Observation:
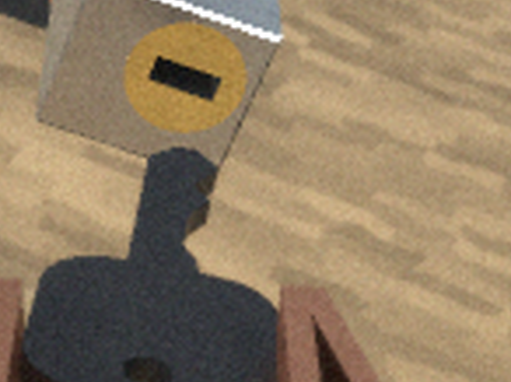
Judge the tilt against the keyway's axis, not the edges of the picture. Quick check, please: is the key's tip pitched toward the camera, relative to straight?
No

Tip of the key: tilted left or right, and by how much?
Right by 4°

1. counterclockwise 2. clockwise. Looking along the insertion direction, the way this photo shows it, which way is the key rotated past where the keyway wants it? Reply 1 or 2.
1

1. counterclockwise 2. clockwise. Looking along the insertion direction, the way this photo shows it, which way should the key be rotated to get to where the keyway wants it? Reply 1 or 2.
2

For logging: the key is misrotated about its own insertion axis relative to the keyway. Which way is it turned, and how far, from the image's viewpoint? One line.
counterclockwise 12 degrees
